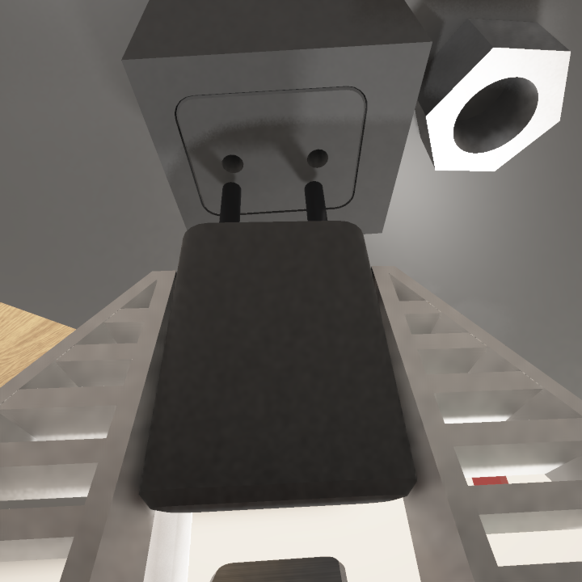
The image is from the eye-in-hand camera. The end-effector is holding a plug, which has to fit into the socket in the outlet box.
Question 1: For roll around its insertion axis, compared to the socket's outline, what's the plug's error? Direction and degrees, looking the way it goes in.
Clockwise 3°
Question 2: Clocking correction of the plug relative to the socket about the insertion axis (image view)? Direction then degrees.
CCW 3 deg
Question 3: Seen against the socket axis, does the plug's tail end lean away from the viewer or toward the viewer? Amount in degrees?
0°
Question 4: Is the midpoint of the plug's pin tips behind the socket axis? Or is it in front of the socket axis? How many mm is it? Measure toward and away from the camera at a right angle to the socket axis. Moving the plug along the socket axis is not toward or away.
5.7 mm behind
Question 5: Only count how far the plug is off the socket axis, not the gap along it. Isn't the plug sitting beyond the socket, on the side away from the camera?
Yes
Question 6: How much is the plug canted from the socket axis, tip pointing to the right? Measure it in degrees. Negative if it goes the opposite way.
1
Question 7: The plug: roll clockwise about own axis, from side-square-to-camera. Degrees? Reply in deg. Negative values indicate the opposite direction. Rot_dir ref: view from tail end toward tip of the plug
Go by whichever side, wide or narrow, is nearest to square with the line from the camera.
0
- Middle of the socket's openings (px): x=275, y=161
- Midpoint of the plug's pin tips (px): x=272, y=187
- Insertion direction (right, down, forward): [-0.06, -0.82, 0.56]
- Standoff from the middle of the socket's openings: 1.9 mm
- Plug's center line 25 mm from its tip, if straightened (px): x=277, y=272
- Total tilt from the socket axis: 1°
